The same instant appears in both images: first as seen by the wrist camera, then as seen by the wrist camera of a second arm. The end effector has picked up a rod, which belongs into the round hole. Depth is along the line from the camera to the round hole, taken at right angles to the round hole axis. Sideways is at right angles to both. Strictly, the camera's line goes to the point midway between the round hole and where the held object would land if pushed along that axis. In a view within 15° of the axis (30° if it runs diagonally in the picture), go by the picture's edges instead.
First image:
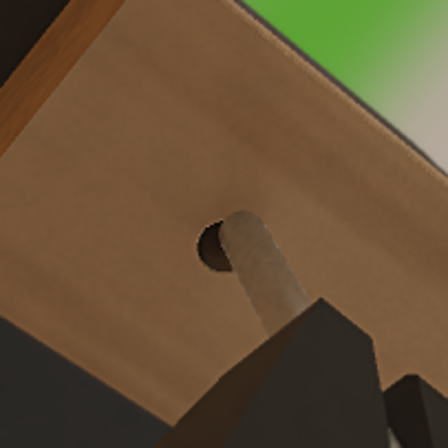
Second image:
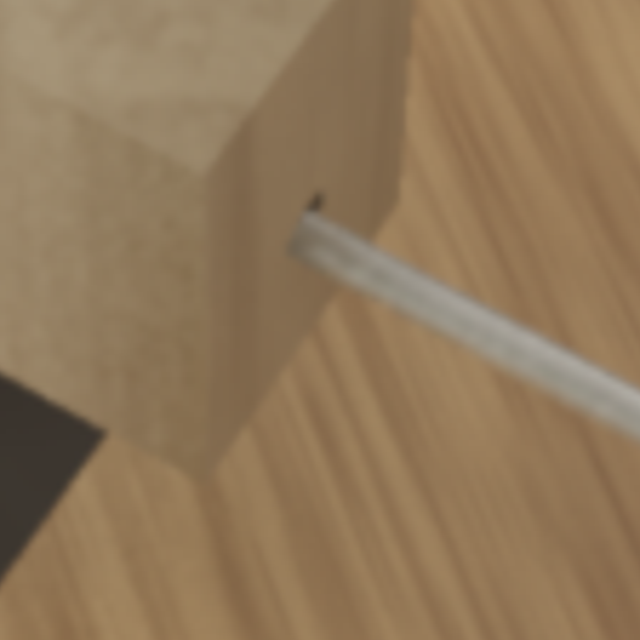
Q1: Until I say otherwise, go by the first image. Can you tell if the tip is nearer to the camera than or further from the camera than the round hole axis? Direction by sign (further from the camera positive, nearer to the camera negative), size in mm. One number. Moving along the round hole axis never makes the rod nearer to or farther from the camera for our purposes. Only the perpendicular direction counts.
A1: -0.5
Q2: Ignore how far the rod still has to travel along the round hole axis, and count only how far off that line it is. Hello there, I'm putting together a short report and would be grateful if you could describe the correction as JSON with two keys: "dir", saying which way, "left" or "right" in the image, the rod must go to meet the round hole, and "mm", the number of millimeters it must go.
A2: {"dir": "left", "mm": 1.8}
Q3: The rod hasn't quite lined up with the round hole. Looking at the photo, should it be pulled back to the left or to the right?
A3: It should be pulled back to the left.
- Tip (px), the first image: (242, 233)
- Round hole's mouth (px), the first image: (225, 247)
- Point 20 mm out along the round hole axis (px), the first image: (264, 331)
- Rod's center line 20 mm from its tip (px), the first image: (287, 314)
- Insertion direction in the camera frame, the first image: [-0.28, -0.35, 0.90]
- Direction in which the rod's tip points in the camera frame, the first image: [-0.28, -0.34, 0.90]
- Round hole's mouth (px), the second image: (310, 218)
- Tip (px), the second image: (300, 233)
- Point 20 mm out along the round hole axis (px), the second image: (522, 330)
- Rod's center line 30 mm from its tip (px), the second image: (621, 407)
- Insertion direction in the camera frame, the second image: [-0.86, -0.40, 0.31]
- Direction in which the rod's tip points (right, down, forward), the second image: [-0.86, -0.40, 0.31]
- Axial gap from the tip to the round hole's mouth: 0.2 mm
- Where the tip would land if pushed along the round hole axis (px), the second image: (298, 232)
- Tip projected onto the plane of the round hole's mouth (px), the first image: (242, 233)
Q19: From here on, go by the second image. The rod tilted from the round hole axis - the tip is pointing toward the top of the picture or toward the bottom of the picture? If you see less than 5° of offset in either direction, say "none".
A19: none
